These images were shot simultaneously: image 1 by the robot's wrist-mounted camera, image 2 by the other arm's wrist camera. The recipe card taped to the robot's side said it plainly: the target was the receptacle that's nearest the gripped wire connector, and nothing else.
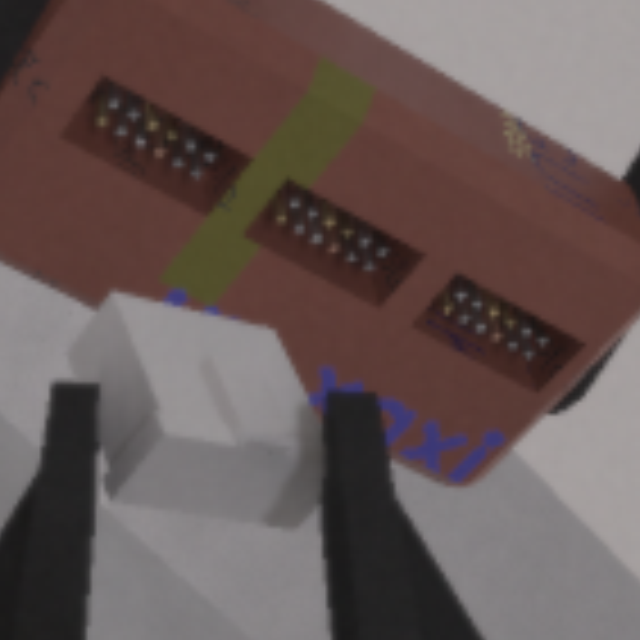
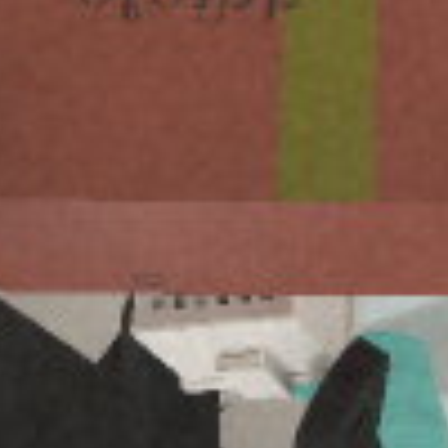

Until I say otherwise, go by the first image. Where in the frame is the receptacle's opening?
(156, 148)

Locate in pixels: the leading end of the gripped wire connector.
(170, 338)

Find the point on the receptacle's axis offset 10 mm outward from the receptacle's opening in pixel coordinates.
(162, 208)

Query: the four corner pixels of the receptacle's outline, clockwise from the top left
(103, 75), (254, 159), (207, 217), (58, 136)

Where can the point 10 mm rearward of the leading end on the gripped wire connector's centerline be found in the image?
(214, 439)

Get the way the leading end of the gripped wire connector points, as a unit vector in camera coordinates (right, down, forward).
[-0.30, -0.67, 0.68]

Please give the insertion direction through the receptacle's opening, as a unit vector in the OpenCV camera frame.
[-0.04, -0.55, 0.84]

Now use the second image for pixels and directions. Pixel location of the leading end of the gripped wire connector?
(213, 287)

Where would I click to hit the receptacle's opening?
(187, 125)

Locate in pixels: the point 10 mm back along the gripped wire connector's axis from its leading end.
(257, 330)

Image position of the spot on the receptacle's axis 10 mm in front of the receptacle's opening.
(198, 189)

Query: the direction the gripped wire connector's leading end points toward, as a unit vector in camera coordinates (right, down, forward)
[-0.32, -0.58, -0.75]

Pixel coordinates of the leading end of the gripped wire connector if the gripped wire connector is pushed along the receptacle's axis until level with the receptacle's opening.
(185, 124)

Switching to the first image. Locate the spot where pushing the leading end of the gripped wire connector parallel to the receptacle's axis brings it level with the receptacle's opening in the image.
(154, 147)

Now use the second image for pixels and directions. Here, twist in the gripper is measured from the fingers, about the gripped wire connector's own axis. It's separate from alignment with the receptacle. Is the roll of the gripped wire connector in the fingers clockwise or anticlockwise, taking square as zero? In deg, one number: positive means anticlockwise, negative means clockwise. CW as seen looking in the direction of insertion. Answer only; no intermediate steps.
-31.9

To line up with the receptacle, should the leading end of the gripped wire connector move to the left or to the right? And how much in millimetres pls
Right, 0.2 mm

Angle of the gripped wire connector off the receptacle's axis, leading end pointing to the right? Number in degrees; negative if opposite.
-18.6

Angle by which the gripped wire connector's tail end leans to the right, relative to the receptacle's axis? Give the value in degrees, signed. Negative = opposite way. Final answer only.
18.6

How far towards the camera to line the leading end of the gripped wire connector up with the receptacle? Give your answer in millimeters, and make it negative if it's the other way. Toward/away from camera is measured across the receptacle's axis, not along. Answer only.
0.1

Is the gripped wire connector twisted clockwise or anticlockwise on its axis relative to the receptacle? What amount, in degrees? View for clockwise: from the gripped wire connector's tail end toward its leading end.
Anticlockwise, 2.3 degrees
